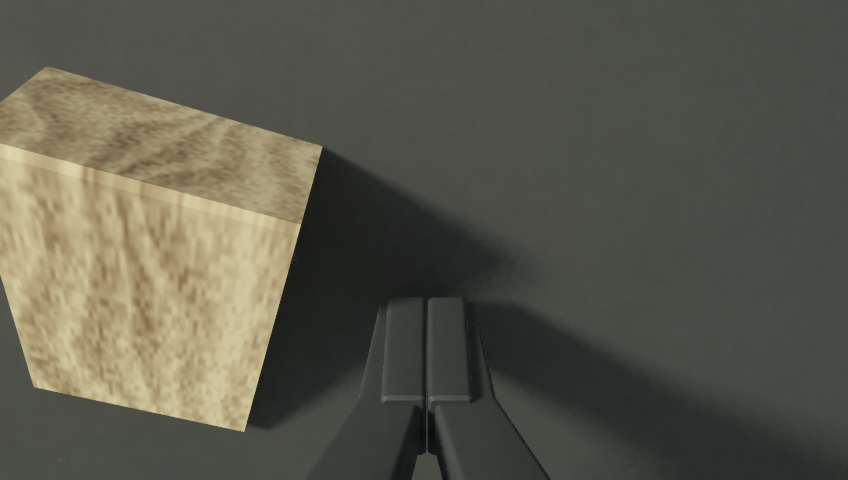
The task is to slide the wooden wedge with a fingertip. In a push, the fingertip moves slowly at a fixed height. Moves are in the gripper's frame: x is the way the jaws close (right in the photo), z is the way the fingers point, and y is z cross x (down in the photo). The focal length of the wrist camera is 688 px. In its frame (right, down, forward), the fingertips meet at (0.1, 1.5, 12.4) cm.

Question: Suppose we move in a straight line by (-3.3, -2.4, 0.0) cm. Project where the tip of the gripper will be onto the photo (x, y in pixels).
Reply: (221, 210)

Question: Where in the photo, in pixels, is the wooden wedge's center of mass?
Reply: (155, 263)

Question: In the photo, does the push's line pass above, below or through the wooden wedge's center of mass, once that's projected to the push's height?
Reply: Above it

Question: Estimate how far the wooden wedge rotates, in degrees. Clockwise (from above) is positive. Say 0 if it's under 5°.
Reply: -26

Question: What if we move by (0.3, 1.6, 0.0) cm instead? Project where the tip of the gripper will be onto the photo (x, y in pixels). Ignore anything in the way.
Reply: (440, 386)

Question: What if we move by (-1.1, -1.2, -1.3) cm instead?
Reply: (353, 326)
